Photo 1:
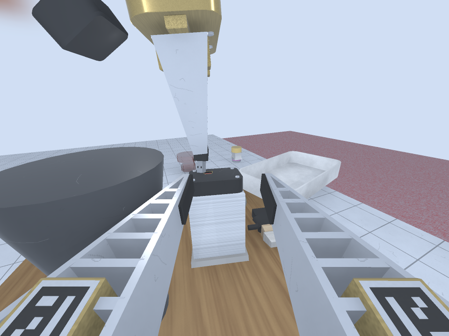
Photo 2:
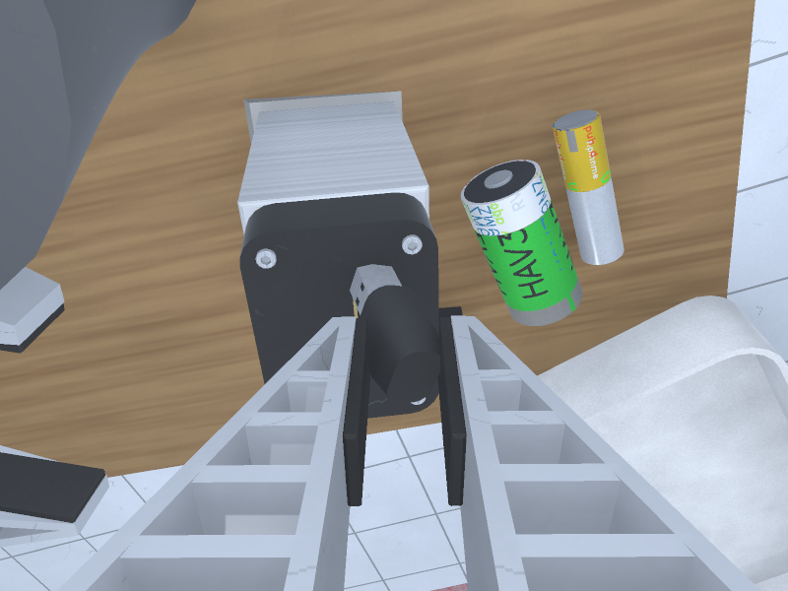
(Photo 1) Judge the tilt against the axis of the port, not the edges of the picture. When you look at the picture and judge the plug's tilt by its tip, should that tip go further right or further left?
The tip should go further right.
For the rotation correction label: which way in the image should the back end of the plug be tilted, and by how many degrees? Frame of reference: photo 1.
Left, 5°
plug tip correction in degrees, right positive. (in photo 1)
5
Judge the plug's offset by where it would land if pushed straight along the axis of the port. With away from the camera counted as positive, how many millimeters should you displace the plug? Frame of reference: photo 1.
1 mm
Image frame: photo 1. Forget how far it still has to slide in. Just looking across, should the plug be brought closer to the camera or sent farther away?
farther away
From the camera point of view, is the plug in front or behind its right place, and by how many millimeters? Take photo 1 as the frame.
In front, 1 mm
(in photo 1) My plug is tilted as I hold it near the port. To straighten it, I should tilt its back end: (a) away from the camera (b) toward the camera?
b
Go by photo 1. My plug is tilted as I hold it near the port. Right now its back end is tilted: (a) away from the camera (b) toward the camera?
a
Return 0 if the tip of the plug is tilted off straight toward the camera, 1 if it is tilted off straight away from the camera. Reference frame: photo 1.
0
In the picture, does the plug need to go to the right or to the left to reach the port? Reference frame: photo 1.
It needs to go to the right.
